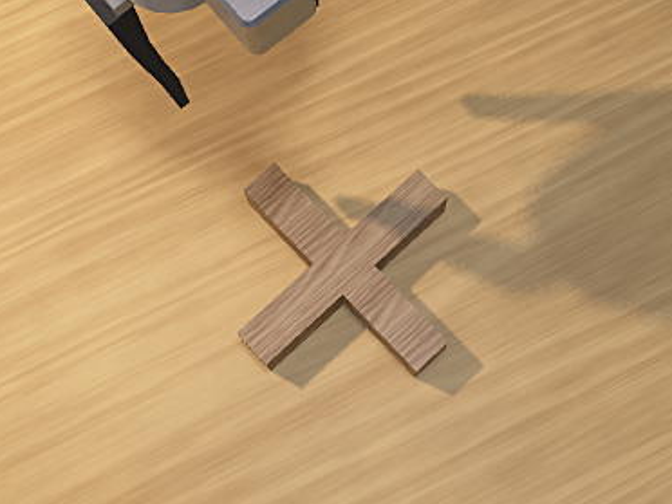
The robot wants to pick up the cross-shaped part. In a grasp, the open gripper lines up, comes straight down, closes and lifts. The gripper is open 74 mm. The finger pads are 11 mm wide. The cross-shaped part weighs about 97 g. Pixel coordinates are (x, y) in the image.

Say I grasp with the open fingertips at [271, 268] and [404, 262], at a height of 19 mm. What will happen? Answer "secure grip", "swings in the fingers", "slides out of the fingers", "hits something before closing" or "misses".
secure grip
